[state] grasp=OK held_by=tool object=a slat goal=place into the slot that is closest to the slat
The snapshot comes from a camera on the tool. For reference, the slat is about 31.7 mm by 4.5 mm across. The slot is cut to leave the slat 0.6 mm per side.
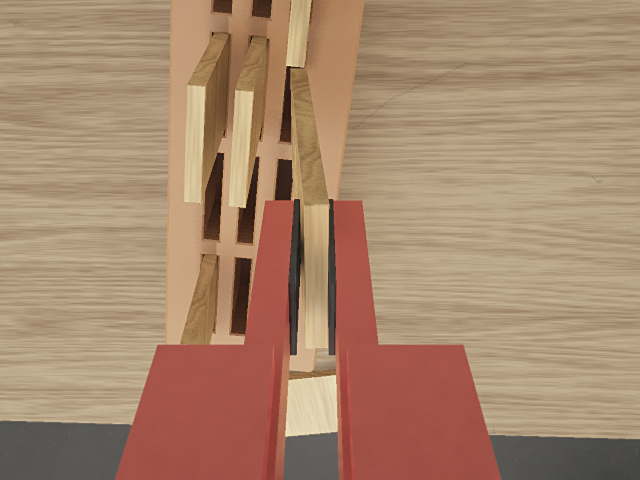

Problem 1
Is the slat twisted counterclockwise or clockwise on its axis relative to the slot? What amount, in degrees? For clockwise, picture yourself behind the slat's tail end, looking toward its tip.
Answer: counterclockwise, 6°

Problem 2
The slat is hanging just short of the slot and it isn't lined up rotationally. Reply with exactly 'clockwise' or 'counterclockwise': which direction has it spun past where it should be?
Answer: counterclockwise

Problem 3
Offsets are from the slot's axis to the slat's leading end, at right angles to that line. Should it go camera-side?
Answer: Yes.

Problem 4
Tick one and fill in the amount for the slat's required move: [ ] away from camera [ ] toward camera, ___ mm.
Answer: Toward camera, 0.8 mm

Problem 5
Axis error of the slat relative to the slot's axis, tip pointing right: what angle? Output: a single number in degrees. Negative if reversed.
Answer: -4

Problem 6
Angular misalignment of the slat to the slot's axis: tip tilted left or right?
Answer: left

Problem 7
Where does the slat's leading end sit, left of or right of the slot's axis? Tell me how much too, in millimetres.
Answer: right, 2.6 mm

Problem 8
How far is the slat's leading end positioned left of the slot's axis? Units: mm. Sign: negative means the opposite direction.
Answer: -2.6

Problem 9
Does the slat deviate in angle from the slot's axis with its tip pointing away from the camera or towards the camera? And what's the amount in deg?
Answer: 0°
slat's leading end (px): (299,122)
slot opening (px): (292,94)
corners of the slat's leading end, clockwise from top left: (290,68), (306,68), (307,173), (292,173)
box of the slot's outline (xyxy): [279, 41, 307, 143]
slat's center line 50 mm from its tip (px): (307,197)
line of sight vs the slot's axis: 17°
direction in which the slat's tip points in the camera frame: [-0.06, -0.48, 0.87]
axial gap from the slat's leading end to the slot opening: 23.5 mm
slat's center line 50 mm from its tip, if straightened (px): (294,196)
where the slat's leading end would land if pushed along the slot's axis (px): (300,97)
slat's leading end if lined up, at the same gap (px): (290,119)
